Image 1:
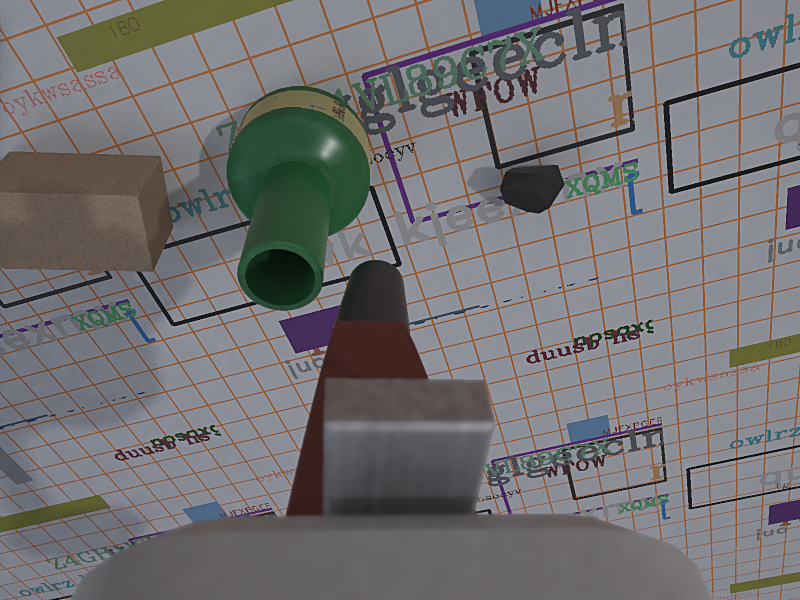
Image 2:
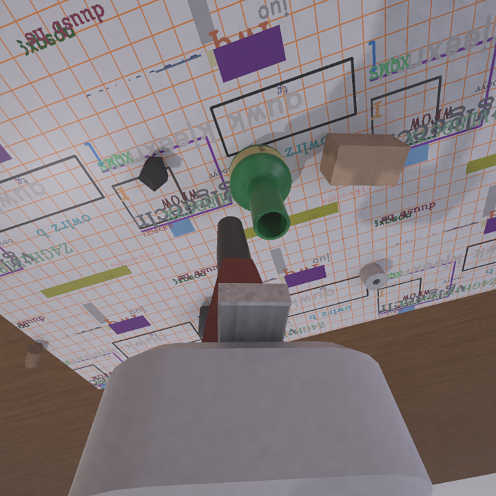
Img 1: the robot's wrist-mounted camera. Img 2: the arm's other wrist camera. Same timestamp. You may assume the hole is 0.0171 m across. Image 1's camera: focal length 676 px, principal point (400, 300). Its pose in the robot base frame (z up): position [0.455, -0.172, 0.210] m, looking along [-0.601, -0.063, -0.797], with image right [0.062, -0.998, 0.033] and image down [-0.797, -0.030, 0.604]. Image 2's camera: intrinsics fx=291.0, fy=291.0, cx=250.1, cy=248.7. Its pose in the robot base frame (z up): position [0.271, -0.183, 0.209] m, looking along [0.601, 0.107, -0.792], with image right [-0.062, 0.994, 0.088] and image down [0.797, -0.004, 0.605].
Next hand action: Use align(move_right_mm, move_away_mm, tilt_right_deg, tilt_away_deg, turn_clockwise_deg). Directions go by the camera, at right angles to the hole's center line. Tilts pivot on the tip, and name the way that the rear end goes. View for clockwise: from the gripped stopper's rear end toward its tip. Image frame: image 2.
align(23.1, 5.0, -1, -9, 0)
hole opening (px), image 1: (280, 278)
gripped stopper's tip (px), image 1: (376, 284)
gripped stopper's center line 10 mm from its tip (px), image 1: (374, 304)
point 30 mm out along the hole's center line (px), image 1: (264, 360)
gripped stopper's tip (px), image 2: (229, 225)
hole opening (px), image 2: (271, 225)
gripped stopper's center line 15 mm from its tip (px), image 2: (232, 245)
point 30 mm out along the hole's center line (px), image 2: (281, 259)
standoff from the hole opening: 1.2 mm
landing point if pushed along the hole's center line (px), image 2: (229, 224)
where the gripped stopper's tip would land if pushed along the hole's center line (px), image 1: (376, 281)
